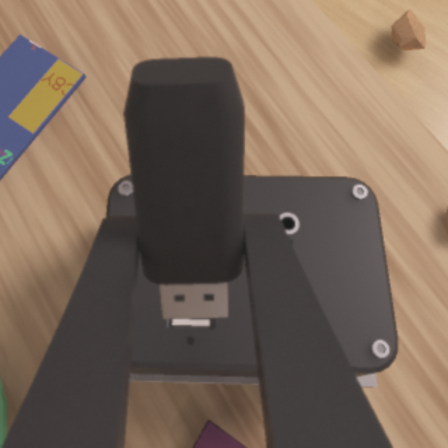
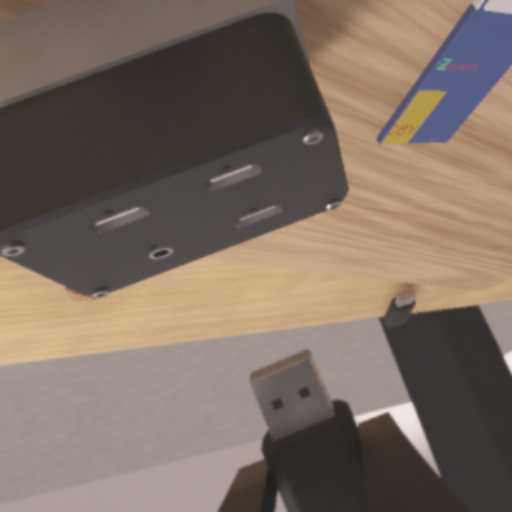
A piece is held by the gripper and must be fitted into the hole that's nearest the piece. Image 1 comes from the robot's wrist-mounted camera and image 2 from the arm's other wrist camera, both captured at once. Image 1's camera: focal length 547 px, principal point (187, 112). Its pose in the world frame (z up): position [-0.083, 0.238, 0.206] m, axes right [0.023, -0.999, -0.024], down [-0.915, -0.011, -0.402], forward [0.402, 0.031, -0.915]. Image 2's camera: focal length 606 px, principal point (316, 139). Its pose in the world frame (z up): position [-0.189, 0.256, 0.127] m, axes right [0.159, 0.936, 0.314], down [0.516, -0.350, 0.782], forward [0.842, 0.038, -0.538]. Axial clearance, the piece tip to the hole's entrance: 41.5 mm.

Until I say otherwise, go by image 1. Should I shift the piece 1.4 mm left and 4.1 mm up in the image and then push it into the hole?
No. Tilt the piece's back end 30° down in the image, pivoting on its tip. Twist it 2° clockwise, as seen from its back end. Then make that move, and slide it straight in.
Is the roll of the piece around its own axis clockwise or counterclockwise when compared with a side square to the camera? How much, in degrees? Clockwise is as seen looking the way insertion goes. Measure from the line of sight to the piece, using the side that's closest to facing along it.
clockwise, 2°
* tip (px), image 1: (195, 308)
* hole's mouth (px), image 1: (191, 318)
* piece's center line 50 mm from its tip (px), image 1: (182, 71)
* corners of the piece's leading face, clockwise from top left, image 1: (163, 300), (226, 298), (227, 318), (162, 319)
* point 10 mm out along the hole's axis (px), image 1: (190, 312)
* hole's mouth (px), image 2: (233, 177)
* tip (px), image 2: (279, 364)
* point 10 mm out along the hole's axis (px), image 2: (245, 217)
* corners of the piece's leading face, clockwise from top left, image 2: (250, 372), (309, 347), (309, 357), (247, 382)
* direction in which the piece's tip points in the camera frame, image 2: [-0.38, -0.92, -0.05]
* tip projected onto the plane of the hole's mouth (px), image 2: (221, 172)
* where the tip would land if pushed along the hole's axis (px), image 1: (196, 335)
